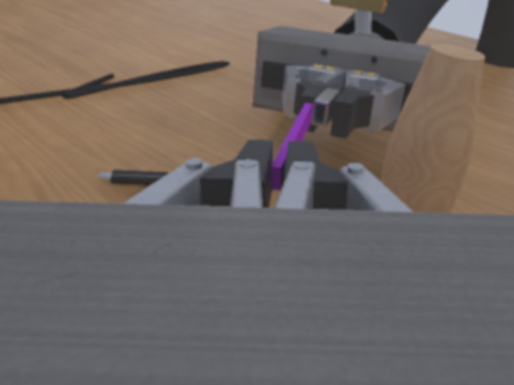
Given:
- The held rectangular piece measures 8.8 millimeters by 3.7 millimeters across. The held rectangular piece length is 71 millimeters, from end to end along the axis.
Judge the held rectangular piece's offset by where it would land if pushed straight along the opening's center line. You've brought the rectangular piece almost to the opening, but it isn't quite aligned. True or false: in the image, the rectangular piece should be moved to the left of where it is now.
False

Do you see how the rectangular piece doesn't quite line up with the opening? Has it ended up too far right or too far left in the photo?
It's ended up too far left.

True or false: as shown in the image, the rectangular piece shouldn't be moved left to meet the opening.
True

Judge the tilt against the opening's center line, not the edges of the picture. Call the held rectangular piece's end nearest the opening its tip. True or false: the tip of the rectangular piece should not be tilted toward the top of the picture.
True

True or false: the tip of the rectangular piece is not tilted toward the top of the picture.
False

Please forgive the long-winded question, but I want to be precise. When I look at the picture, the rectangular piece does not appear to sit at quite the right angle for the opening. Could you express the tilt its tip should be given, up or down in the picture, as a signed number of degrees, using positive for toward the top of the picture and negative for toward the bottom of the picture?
-2°

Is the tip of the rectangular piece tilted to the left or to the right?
The tip is tilted to the left.
